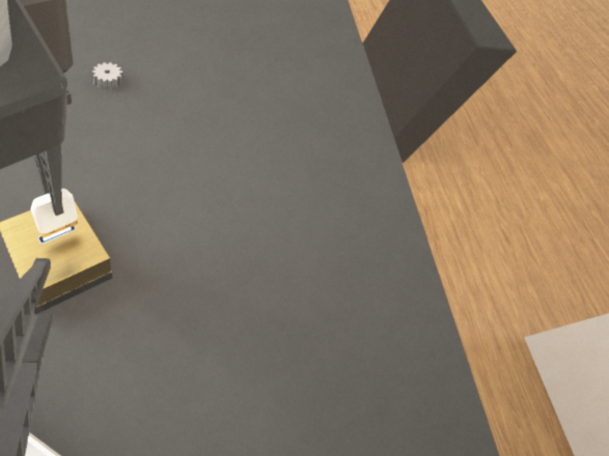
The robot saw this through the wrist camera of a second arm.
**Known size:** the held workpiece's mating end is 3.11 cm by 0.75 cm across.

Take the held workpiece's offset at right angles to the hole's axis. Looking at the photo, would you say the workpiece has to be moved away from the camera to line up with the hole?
Yes

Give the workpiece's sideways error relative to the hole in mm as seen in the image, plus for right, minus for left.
+3 mm

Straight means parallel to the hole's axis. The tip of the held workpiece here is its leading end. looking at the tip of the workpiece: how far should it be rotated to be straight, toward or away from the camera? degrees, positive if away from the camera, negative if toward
+6.1°

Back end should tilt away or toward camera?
toward
